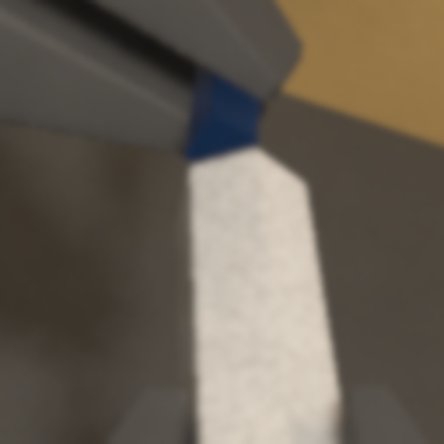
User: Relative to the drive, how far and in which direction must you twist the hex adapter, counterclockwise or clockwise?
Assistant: Twist it 18° clockwise.
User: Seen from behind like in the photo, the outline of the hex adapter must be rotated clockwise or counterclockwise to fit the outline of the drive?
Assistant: clockwise
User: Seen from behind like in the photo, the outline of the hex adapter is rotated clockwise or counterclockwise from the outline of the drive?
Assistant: counterclockwise
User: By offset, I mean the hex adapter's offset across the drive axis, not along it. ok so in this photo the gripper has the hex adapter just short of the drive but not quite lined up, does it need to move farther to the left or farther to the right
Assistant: farther to the left
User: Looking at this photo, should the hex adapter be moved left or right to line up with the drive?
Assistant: It should be moved left.
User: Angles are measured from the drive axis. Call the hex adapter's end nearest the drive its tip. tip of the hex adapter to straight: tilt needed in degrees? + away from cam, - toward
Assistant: +8°
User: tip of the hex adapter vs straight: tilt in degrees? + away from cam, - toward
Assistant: -8°
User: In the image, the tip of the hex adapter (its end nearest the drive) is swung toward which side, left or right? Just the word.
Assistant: left
